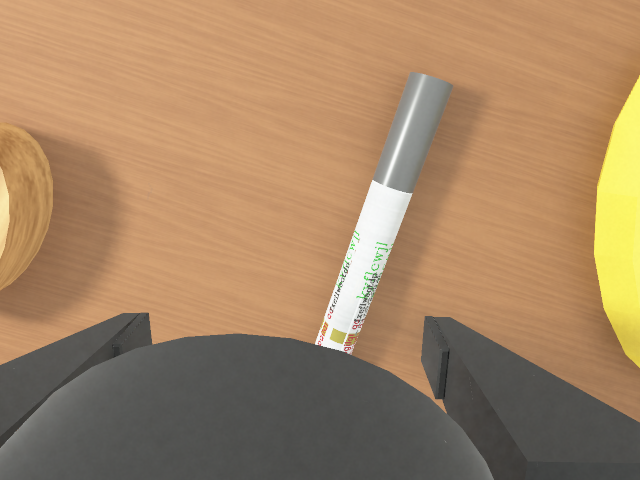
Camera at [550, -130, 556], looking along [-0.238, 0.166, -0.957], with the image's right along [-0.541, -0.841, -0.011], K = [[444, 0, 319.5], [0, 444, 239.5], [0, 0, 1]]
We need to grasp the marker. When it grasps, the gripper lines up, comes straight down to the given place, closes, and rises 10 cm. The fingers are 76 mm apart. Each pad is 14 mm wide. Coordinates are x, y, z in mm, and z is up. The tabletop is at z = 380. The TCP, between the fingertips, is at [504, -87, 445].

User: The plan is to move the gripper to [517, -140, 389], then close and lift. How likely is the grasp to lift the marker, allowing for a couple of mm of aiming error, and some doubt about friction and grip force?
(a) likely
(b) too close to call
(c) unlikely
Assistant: b

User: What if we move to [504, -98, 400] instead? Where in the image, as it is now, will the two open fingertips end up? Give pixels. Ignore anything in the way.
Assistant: [219, 261] and [423, 264]

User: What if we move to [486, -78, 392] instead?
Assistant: [208, 315] and [395, 318]
